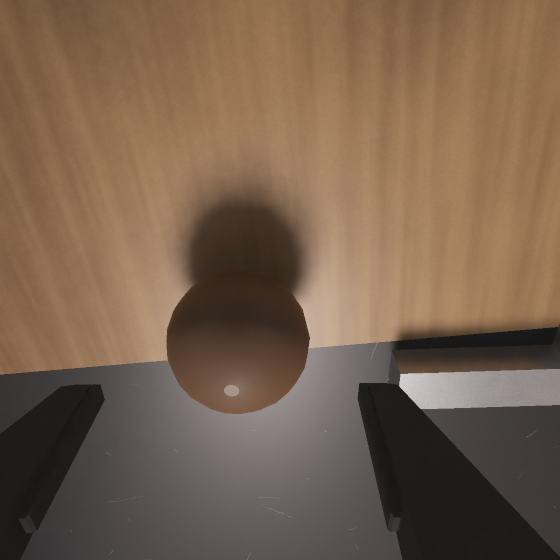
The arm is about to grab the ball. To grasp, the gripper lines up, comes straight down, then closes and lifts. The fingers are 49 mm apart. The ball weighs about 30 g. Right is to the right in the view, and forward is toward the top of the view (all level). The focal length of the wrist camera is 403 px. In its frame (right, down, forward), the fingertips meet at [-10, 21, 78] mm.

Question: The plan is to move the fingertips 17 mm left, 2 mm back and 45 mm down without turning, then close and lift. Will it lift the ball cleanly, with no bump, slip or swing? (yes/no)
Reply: no

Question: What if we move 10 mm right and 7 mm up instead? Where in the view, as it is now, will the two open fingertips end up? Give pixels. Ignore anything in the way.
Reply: [143, 421] and [421, 419]

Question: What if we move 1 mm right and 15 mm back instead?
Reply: [123, 444] and [356, 443]

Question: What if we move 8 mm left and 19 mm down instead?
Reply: [97, 333] and [308, 332]
